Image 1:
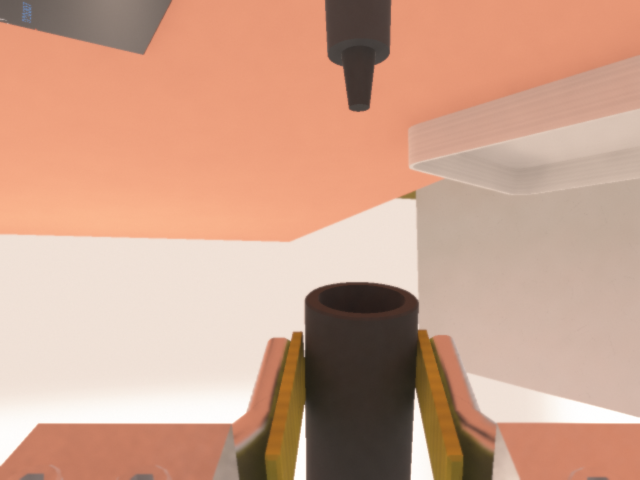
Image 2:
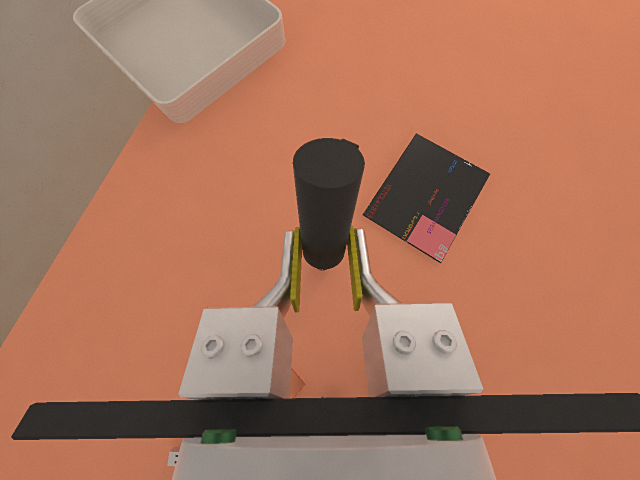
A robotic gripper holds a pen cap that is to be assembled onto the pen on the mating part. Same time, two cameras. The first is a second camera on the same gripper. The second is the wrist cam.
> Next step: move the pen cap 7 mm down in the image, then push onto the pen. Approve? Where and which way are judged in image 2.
No. That move goes the wrong way. Tilt the pen cap's back end 18° down in the image, pivoting on its leading end. Move the pen cap 7 mm up in the image. Then slide it straight on.
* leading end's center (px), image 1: (361, 297)
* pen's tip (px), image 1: (359, 108)
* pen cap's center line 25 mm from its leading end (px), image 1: (358, 452)
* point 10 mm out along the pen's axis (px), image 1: (359, 168)
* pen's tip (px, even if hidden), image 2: (322, 247)
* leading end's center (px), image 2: (323, 250)
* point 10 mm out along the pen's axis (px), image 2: (322, 243)
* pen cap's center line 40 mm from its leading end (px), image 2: (328, 172)
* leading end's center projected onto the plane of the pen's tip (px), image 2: (323, 260)
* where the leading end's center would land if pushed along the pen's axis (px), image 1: (359, 91)

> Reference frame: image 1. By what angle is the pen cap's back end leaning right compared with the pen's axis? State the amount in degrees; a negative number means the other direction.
-2

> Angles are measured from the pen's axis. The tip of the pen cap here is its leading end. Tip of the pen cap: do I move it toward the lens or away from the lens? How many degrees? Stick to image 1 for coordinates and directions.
Away from the lens, 18°

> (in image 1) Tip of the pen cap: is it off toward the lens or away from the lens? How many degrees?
Toward the lens, 18°
